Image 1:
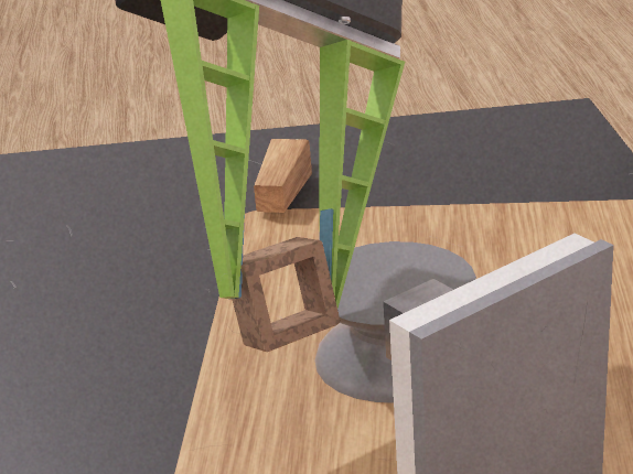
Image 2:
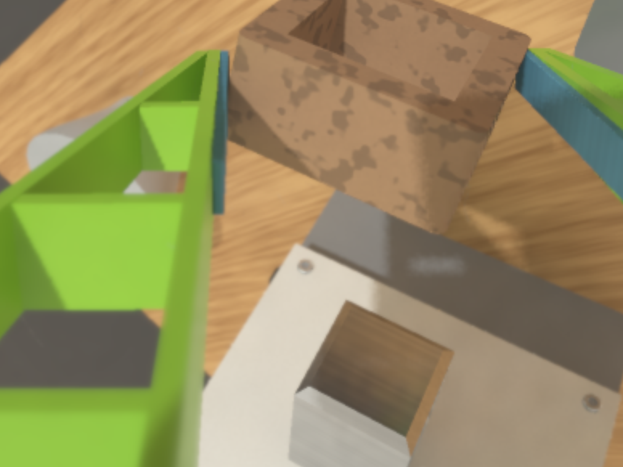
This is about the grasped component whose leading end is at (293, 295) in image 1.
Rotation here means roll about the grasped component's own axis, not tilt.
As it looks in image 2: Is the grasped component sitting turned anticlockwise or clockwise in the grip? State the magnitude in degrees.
clockwise, 27°
